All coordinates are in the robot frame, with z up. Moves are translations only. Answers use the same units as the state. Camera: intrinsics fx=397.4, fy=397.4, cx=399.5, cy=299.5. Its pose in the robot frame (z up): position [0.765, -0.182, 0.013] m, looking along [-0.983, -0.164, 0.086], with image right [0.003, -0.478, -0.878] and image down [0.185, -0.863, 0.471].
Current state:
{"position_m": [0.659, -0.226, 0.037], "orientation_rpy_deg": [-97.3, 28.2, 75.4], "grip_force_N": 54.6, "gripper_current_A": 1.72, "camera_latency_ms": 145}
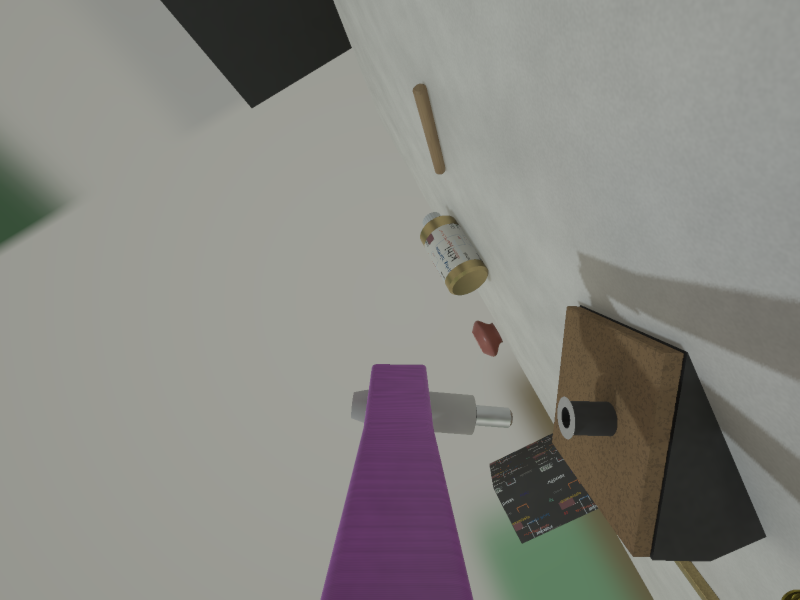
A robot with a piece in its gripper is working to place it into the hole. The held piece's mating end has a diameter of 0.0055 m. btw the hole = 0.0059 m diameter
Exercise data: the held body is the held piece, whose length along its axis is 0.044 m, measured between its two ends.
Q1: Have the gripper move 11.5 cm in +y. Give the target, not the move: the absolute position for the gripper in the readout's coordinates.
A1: [0.659, -0.111, 0.037]
